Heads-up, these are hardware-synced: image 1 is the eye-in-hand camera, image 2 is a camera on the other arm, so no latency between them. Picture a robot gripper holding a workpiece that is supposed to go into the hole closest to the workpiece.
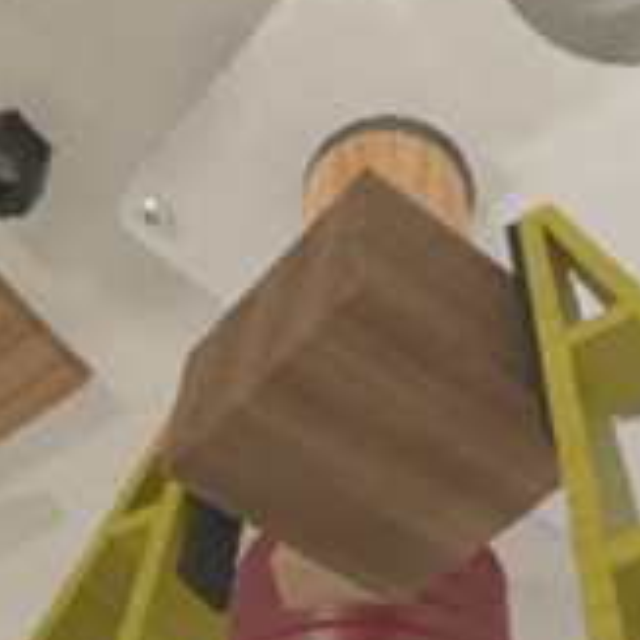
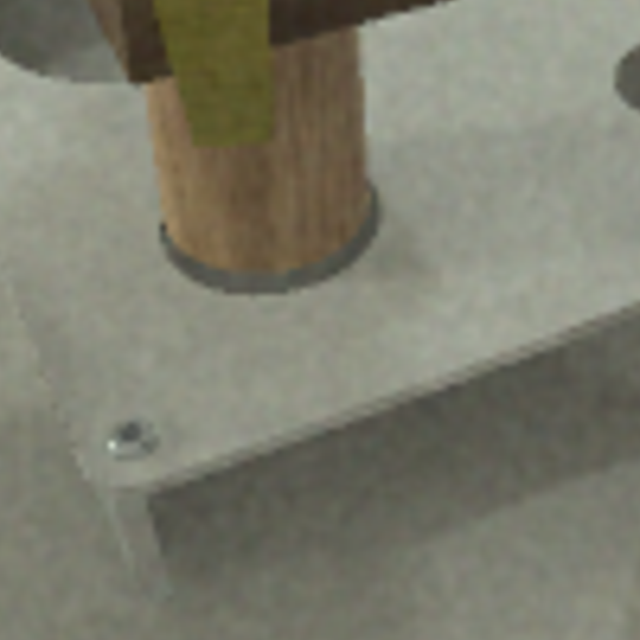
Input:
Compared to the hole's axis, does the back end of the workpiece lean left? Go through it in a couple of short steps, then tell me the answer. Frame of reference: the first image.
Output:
Tip at (384, 204)
50 mm back along its center line: (384, 452)
If it were straight, that would be at (369, 434)
The difference has a component of 16.3 px right
At about 10.25 px/mm, that's 16.3 / 10.25 = 1.6 mm
Its back end leans asin(1.6 / 50) = 2° that way, so its tip points left
So: No

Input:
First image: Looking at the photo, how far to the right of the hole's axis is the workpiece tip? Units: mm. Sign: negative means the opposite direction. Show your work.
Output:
Tip at (384, 204), hole at (388, 195)
Gap along the axis ≈ 2.6 mm
Pushed straight in, it lands at (385, 195)
Its miss has a component of 3.5 px left
Scale that way ≈ 7.09 px/mm
Offset = 3.5 / 7.09 = 0.5 mm
So: -0.5

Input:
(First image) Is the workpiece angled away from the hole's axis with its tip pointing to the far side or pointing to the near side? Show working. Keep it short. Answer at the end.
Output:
If it were straight, the workpiece would be seen about 27° from end-on
It's seen about 29° from end-on
Its back end leans 29 - 27 = 2° to the far side, so its tip points to the near side
So: Near side
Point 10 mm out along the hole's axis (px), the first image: (387, 228)
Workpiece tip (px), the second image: (265, 202)
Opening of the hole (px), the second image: (270, 218)
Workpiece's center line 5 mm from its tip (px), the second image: (262, 167)
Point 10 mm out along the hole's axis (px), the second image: (258, 147)
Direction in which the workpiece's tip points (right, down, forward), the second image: [0.02, 0.76, 0.65]
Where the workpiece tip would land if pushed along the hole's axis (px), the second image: (269, 221)
